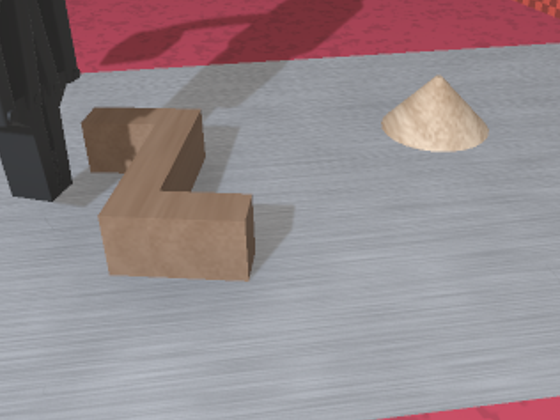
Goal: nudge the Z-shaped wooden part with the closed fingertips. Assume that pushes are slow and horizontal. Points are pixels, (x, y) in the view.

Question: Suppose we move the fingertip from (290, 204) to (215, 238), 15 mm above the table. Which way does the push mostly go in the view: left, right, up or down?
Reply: left

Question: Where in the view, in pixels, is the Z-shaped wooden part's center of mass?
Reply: (160, 181)

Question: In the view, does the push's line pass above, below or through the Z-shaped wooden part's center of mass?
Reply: Below it

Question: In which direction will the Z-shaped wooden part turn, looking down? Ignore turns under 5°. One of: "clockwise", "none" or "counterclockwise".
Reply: clockwise
